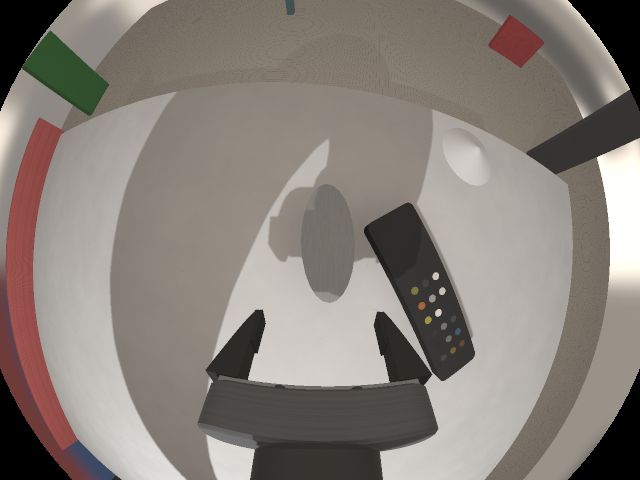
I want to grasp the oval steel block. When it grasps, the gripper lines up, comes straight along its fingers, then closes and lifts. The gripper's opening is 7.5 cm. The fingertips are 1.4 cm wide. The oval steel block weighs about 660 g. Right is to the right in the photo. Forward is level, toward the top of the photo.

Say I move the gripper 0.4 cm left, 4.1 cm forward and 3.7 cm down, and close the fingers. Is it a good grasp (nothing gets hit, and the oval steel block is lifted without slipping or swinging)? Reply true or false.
true

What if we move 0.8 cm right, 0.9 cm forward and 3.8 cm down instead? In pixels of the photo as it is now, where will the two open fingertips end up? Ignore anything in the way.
[285, 295] and [373, 296]
